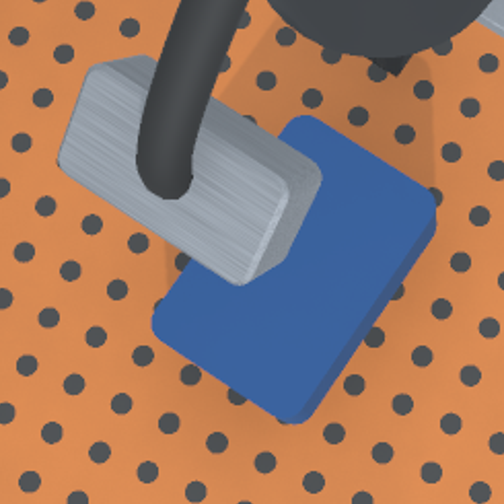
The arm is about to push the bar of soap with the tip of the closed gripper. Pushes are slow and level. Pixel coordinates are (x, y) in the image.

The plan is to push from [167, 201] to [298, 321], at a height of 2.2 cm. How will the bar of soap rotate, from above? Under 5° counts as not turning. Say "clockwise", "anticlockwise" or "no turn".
anticlockwise
